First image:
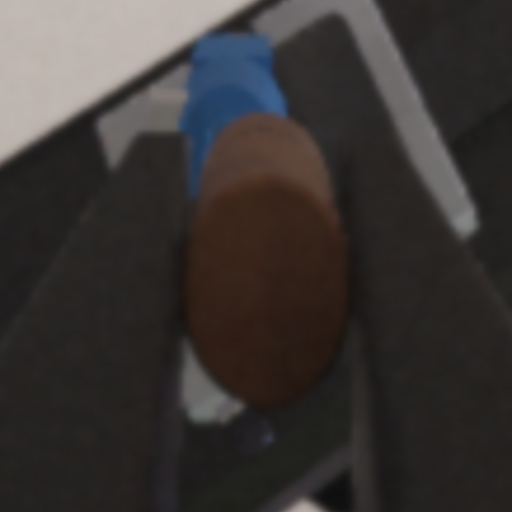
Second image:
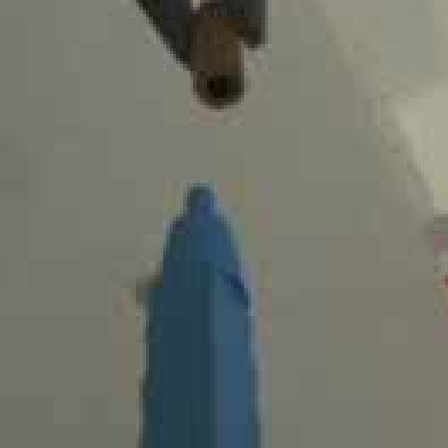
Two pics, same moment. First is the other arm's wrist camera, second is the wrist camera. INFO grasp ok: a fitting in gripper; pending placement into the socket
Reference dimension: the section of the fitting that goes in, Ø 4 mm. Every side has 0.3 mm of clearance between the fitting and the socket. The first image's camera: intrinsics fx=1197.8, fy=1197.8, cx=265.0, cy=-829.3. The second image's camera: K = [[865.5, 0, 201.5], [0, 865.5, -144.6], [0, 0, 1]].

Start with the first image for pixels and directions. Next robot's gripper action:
Move the fitting 2.9 mm to the right and 1.6 mm toward the top of the picture. Then guide it straight in.
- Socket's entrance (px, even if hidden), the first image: (263, 192)
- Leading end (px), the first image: (226, 157)
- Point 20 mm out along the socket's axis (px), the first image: (262, 144)
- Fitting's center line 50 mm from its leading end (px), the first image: (235, 86)
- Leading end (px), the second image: (200, 196)
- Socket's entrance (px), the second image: (219, 87)
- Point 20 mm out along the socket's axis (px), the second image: (223, 167)
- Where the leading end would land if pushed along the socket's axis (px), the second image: (199, 87)
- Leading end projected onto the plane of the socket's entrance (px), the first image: (218, 225)
